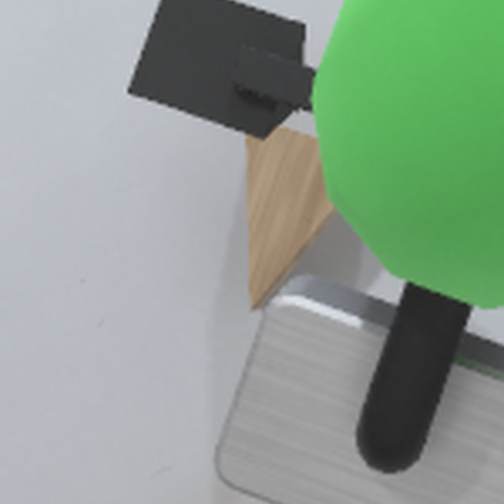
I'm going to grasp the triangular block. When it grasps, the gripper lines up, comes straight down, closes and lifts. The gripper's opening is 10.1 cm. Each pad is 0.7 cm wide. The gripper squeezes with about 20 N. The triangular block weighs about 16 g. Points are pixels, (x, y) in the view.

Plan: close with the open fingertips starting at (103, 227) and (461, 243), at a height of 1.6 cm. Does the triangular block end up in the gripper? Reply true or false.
true
